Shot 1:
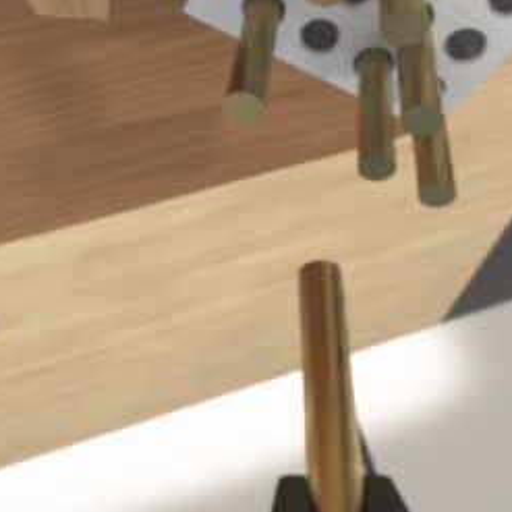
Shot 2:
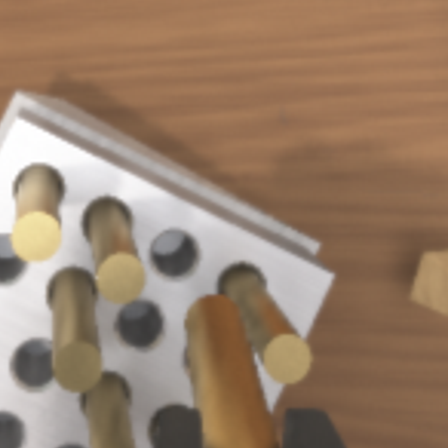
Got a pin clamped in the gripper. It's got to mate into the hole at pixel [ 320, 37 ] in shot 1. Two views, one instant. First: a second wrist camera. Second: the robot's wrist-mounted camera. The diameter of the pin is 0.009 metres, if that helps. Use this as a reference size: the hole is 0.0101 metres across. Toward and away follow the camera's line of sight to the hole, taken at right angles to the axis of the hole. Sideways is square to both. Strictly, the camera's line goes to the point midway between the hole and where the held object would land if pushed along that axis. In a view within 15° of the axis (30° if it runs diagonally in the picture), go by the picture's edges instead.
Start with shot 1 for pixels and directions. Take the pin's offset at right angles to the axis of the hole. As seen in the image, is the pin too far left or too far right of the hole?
Too far right

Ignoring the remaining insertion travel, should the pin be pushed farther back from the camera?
No.

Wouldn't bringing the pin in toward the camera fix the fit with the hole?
Yes

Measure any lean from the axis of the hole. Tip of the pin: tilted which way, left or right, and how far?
6° to the left

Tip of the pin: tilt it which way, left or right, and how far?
6° to the right

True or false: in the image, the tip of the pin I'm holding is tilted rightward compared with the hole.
False
